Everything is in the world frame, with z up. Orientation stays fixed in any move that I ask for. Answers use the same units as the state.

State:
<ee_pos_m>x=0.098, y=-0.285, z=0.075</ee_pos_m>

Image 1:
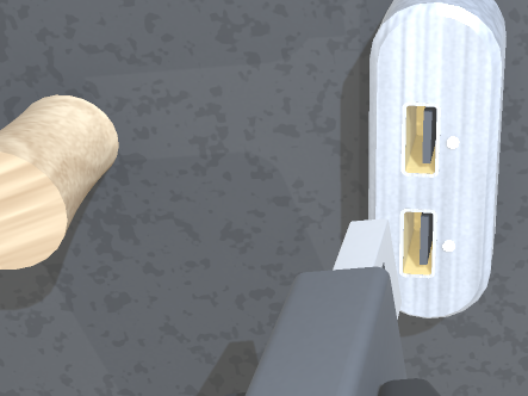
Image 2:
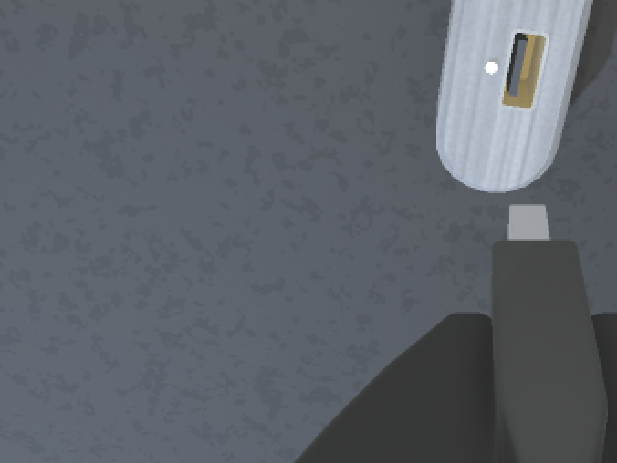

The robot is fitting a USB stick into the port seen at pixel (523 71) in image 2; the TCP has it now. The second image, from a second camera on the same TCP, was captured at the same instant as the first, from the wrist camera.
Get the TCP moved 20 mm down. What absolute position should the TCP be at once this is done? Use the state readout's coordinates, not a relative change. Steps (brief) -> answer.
Now at x=0.098, y=-0.285, z=0.075
Move by x=0.000, y=0.000, z=-0.020
x: 0.098 + 0.000 = 0.098
y: -0.285 + 0.000 = -0.285
z: 0.075 - 0.020 = 0.055
=> x=0.098, y=-0.285, z=0.055
